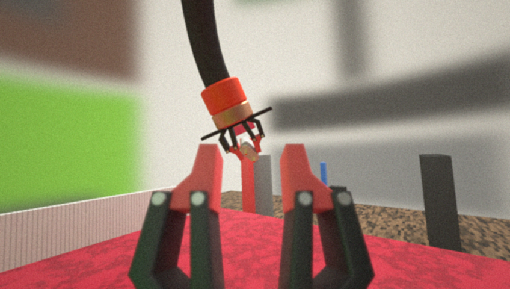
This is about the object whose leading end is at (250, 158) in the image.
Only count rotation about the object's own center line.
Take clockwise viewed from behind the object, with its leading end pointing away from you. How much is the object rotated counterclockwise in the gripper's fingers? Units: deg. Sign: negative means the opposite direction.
-22

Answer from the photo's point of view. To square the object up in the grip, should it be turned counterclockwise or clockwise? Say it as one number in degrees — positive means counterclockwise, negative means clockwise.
-22
